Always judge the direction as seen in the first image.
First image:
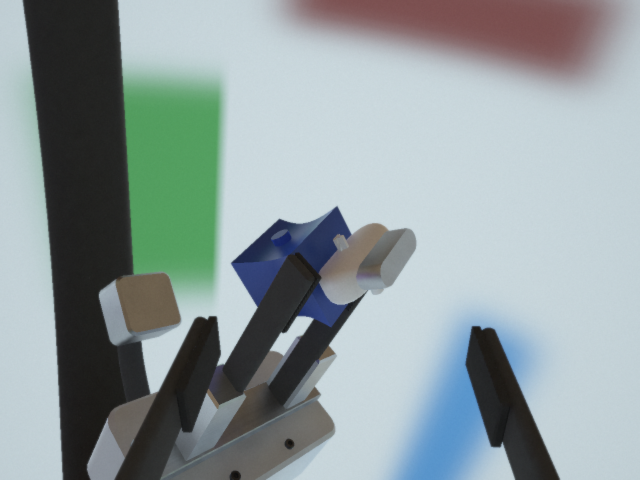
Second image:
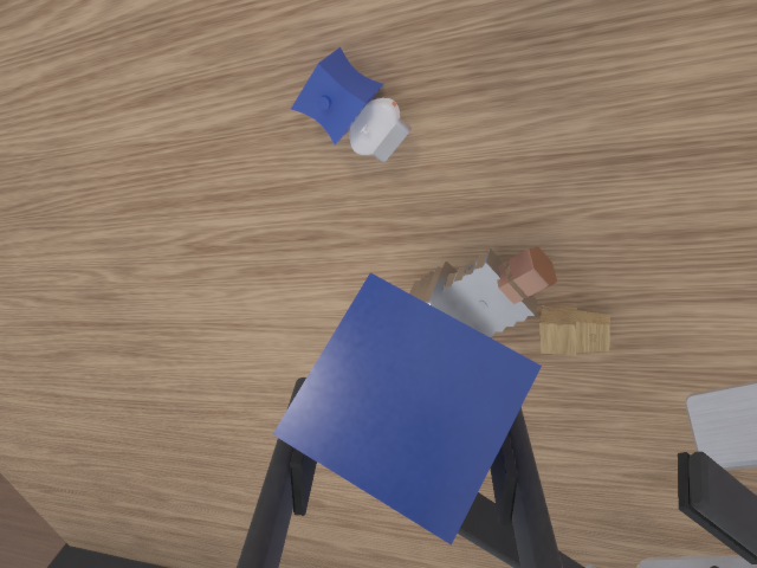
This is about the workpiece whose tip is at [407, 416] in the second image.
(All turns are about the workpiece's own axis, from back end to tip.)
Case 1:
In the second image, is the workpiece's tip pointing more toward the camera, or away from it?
Away
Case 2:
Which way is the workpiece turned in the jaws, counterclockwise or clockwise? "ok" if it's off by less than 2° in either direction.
Counterclockwise
